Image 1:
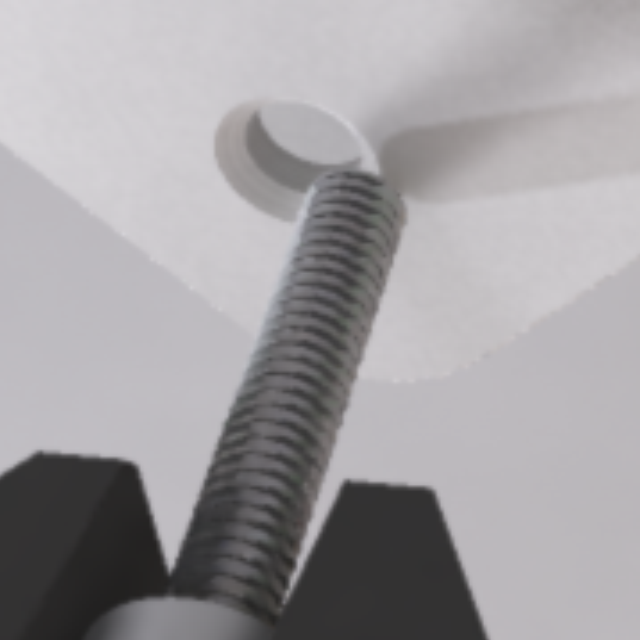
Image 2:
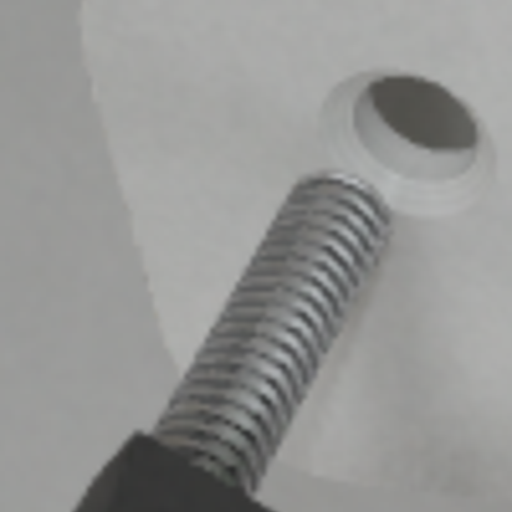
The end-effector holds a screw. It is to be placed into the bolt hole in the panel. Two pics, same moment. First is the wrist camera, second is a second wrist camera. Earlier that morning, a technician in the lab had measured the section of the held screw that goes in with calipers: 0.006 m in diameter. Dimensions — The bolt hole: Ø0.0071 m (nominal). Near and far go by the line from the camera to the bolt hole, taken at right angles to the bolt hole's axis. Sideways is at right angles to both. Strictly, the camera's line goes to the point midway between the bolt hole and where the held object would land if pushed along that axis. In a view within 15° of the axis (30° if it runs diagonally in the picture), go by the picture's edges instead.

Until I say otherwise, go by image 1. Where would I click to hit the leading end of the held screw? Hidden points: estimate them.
(358,203)
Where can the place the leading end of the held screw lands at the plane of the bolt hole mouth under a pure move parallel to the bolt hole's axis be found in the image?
(369,176)
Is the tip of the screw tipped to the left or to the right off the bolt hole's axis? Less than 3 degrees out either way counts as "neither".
neither
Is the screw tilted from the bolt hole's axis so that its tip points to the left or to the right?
left
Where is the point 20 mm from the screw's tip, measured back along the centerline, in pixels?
(279,436)
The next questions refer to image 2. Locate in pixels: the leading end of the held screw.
(343,209)
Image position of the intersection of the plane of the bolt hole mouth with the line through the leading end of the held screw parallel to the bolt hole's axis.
(358,181)
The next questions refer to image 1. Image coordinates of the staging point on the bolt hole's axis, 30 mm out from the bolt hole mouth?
(141,518)
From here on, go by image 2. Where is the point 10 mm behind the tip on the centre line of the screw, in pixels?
(277,328)
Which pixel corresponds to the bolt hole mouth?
(408,145)
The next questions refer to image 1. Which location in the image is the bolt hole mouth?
(297,162)
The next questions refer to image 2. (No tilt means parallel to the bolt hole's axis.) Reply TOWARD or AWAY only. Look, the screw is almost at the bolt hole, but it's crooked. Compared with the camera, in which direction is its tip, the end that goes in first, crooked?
TOWARD
